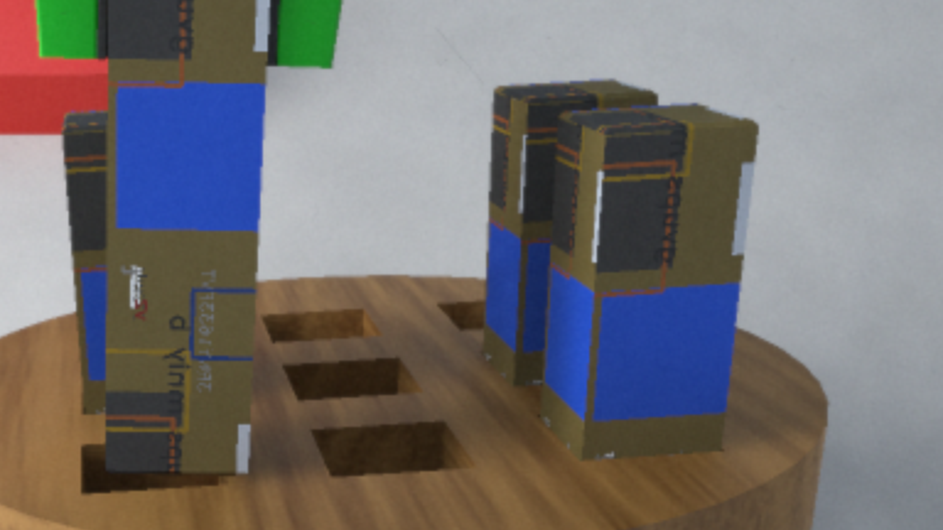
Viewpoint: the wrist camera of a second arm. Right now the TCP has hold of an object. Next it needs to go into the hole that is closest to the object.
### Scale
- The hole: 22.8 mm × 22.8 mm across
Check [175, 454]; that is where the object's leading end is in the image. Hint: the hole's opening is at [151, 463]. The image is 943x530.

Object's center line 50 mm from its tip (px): [183, 130]
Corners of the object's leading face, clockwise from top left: [113, 434], [235, 437], [242, 475], [110, 473]
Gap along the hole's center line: 0.001 m
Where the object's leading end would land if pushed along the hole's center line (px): [175, 462]

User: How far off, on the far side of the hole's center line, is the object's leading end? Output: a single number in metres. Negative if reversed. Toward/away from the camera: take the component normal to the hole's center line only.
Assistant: 0.000

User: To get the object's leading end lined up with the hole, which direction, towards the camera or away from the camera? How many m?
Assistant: 0.000 m

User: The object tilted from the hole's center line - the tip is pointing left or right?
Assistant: Left

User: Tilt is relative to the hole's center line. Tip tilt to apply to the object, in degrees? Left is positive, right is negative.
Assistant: -4°

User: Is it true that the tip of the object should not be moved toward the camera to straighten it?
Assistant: Yes

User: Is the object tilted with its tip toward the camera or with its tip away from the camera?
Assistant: It's tilted 2° with its tip toward the camera.

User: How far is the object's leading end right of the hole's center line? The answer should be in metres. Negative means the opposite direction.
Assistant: 0.004

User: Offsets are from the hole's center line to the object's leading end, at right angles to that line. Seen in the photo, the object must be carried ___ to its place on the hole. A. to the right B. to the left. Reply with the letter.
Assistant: B

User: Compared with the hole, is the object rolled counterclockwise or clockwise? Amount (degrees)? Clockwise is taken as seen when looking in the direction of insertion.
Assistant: Clockwise, 2 degrees
